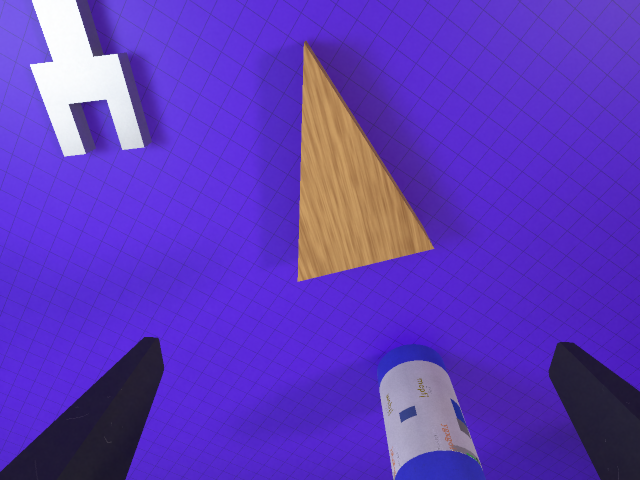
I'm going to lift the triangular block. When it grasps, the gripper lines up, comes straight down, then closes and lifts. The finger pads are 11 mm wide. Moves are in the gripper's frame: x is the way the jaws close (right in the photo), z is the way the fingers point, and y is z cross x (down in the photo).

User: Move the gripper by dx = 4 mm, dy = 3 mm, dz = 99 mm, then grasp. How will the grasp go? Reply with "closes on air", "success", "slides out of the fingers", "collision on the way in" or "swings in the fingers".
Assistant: closes on air

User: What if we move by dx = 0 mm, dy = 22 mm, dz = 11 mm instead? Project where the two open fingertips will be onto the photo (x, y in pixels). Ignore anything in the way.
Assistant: [184, 386] and [517, 390]
